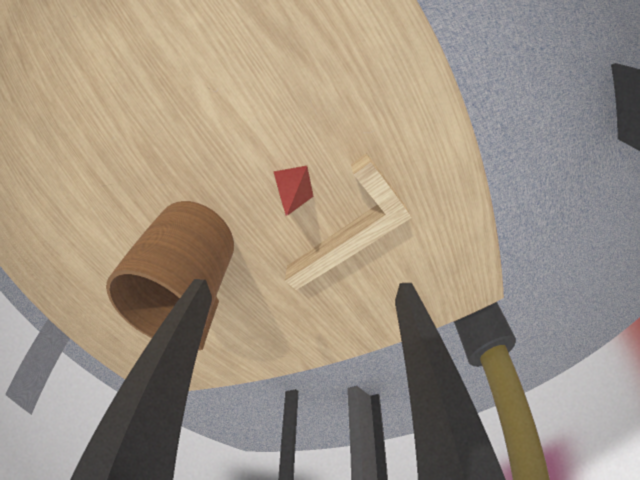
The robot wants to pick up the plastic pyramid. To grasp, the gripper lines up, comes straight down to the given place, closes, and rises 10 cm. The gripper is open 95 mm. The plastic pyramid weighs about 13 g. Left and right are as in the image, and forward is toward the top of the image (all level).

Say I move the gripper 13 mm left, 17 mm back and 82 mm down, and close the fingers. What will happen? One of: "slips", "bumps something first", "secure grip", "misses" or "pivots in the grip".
misses

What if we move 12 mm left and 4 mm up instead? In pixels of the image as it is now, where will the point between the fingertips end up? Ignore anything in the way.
(274, 297)

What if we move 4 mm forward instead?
(300, 285)

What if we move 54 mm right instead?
(408, 291)

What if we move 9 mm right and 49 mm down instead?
(319, 235)
